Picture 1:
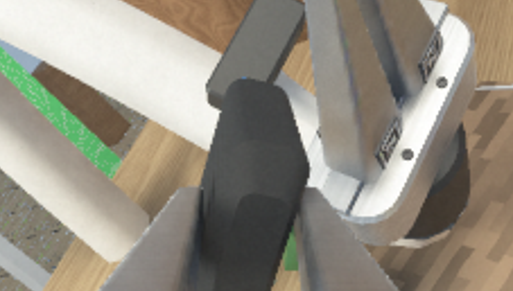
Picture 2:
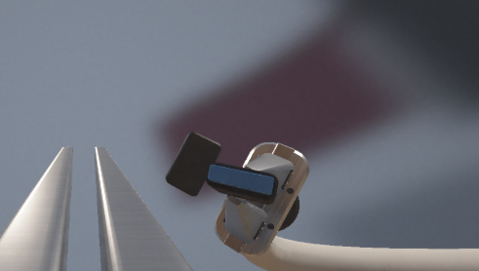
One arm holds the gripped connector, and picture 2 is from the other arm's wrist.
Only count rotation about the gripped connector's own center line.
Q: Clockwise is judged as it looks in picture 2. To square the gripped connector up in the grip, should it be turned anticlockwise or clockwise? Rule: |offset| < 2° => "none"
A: Clockwise
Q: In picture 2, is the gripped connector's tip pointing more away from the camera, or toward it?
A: Toward
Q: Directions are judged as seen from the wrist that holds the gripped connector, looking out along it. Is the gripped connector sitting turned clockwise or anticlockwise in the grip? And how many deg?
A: 15.6° clockwise
